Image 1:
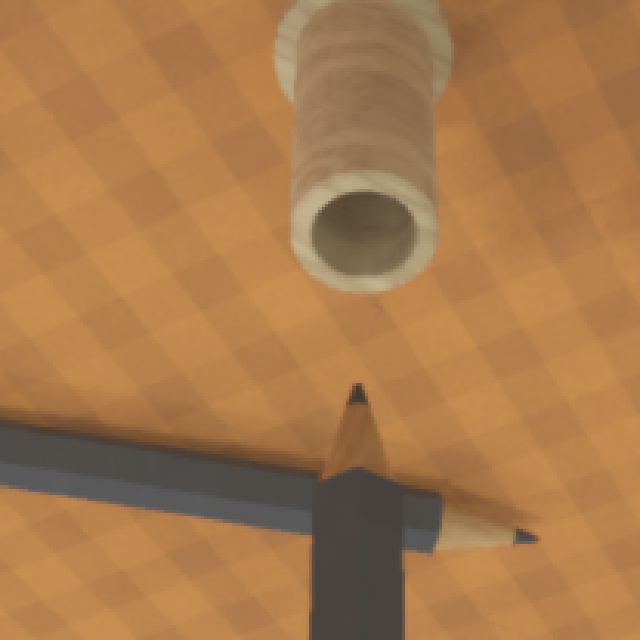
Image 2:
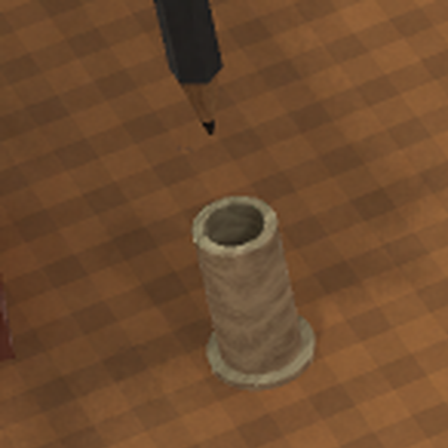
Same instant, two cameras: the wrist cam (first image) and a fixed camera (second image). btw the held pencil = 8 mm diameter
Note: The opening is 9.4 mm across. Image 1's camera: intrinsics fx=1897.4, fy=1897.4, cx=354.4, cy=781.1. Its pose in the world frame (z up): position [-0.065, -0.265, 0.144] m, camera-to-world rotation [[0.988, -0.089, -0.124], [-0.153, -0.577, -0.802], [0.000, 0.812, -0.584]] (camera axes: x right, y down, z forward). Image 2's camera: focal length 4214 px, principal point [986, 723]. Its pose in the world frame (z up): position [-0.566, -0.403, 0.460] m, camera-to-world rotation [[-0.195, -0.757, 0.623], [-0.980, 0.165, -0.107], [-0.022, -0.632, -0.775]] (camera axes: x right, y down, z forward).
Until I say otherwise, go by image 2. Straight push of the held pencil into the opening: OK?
Yes. It's lined up and straight, so push it straight in.
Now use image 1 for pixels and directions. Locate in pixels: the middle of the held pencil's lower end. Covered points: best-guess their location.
[358, 386]
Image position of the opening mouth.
[364, 236]
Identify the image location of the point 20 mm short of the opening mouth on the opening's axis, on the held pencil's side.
[365, 394]
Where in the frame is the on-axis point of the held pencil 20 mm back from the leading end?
[357, 569]
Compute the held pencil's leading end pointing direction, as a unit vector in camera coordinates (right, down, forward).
[0.00, -0.81, 0.58]
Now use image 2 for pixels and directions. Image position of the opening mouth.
[234, 224]
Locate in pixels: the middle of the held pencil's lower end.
[210, 133]
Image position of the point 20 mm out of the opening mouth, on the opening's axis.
[212, 127]
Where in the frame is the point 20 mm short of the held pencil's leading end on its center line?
[188, 32]
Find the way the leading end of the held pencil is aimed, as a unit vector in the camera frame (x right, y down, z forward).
[0.02, 0.63, 0.78]
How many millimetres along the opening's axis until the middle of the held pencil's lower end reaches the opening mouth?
19.4 mm
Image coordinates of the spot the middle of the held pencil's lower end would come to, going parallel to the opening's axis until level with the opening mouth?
[231, 226]
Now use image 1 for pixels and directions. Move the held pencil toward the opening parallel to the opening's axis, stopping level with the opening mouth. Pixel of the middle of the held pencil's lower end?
[357, 233]
